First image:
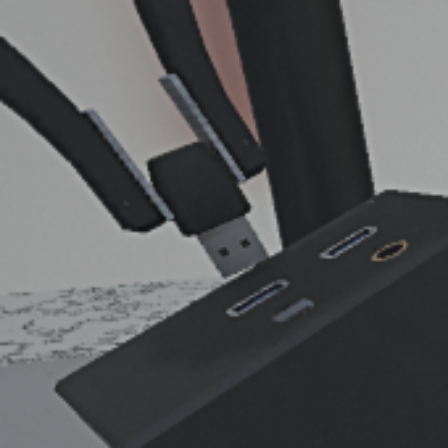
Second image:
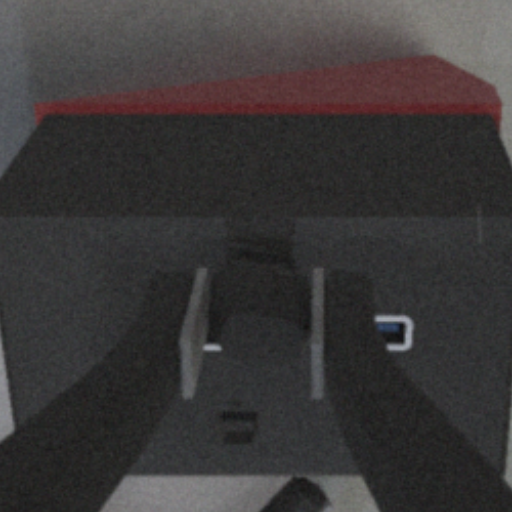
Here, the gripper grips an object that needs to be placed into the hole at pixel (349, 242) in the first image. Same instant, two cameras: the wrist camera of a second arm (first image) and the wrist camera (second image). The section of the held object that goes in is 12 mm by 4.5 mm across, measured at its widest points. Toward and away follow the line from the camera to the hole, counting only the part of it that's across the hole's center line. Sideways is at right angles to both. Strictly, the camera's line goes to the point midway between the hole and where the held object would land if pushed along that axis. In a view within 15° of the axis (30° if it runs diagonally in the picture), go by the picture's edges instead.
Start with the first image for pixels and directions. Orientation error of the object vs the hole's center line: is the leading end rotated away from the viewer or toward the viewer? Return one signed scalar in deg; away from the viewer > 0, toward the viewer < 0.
-3.1

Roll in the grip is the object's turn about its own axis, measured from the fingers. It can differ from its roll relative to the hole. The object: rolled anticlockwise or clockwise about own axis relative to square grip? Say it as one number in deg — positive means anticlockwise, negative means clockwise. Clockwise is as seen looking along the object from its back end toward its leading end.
-11.9

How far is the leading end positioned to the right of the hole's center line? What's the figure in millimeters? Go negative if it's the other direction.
-24.0

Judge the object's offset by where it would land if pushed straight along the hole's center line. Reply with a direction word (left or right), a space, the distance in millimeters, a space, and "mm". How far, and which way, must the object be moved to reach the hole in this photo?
right 24.0 mm

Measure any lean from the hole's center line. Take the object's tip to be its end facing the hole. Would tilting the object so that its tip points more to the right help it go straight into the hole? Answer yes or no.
yes

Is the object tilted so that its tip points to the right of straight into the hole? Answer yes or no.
no

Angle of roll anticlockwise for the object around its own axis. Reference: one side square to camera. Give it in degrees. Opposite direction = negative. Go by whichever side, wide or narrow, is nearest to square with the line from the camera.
+1.8

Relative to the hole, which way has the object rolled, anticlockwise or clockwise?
Clockwise
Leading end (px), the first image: (246, 267)
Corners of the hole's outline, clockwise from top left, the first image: (324, 254), (365, 229), (374, 231), (332, 256)
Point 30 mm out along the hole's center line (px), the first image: (279, 126)
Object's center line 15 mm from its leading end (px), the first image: (211, 210)
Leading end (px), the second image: (259, 262)
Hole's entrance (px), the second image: (372, 333)
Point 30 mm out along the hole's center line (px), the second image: (379, 424)
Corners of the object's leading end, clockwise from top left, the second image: (227, 245), (294, 256), (290, 279), (223, 268)
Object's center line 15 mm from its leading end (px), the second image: (260, 298)
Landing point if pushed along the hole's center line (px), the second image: (260, 255)
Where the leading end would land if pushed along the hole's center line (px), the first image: (253, 277)
